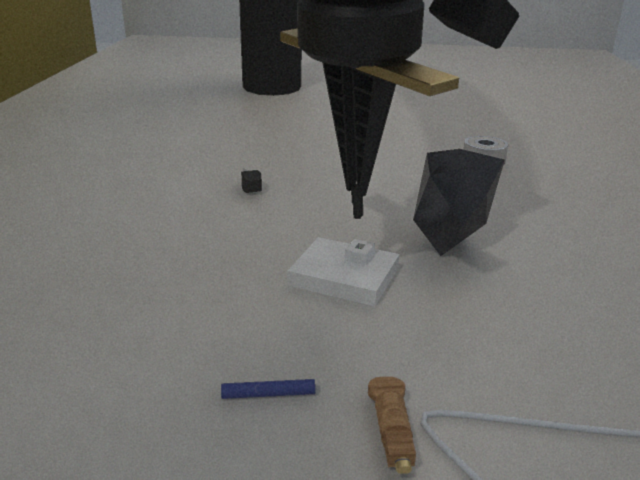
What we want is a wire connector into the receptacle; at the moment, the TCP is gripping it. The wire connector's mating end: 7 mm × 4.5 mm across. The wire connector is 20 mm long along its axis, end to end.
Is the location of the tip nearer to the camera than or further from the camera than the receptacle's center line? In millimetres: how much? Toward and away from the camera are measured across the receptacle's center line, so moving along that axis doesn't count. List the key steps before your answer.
Tip at [358, 216], receptacle at [360, 246]
Gap along the axis ≈ 24.1 mm
Pushed straight in, it lands at [356, 251]
Its miss has a component of 5.0 px nearer to the camera
Scale that way ≈ 0.75 px/mm
Offset = 5.0 / 0.75 = 6.7 mm
Answer: Nearer, 6.7 mm
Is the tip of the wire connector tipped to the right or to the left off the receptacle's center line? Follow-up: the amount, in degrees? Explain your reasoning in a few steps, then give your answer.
Tip at [358, 216]
10 mm back along its center line: [357, 201]
If it were straight, that would be at [359, 202]
The difference has a component of 1.4 px to the left
At about 1.64 px/mm, that's 1.4 / 1.64 = 0.9 mm
Its back end leans asin(0.9 / 10) = 5° that way, so its tip points to the right
Answer: Right, 5°
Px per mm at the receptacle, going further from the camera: 0.7
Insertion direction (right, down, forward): [-0.02, 0.88, 0.47]
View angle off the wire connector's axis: 67°
